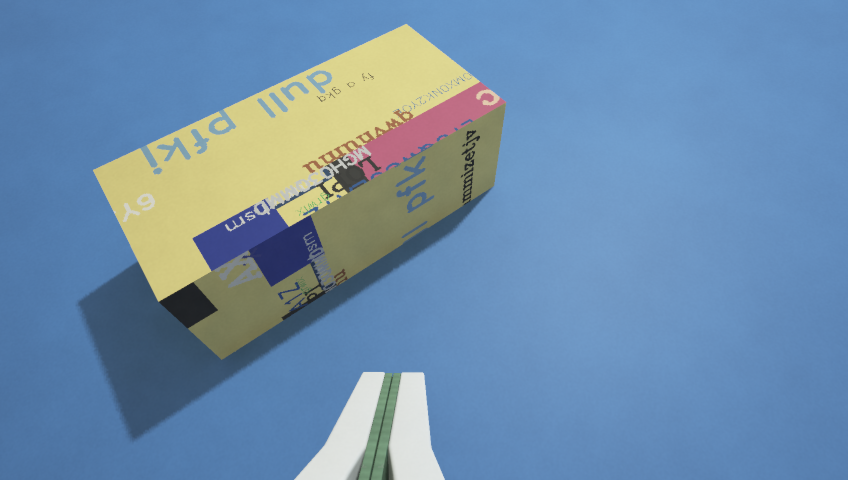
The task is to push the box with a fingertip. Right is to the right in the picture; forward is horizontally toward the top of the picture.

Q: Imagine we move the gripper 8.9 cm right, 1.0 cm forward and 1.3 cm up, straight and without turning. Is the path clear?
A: Yes
